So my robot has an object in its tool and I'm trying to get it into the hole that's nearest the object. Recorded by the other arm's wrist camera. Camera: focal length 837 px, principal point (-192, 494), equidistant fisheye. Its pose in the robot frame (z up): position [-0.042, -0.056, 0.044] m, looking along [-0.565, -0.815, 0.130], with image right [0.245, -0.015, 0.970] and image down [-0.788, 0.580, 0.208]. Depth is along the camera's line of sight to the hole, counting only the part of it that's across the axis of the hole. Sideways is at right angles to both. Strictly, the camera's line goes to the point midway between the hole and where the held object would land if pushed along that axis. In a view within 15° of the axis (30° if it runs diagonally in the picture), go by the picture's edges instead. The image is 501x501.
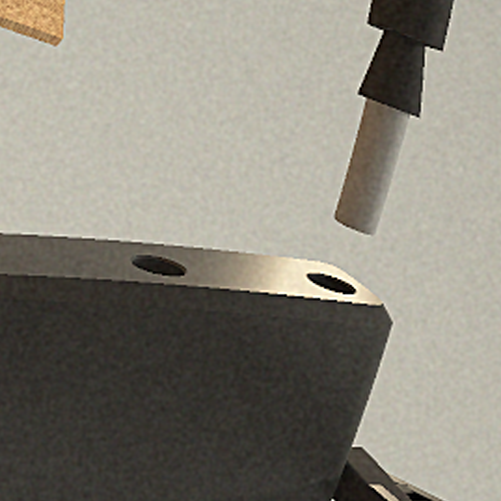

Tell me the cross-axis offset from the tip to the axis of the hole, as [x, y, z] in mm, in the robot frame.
[0.2, -3.1, 0.7]

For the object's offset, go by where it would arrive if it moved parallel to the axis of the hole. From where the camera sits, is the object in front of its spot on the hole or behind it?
in front

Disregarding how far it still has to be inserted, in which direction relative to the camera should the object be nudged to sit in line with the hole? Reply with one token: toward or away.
away

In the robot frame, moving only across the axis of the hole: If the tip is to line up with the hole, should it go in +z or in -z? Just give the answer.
+z

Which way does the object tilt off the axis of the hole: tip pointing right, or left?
left

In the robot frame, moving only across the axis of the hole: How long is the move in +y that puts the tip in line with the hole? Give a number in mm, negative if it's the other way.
-3.1

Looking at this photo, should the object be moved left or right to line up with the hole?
It should be moved left.
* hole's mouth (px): (331, 283)
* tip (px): (354, 226)
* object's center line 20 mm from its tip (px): (392, 88)
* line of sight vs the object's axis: 81 deg
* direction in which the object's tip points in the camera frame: [-0.08, 0.80, 0.59]
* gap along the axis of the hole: 9.7 mm
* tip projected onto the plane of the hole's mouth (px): (338, 291)
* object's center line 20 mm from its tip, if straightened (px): (382, 84)
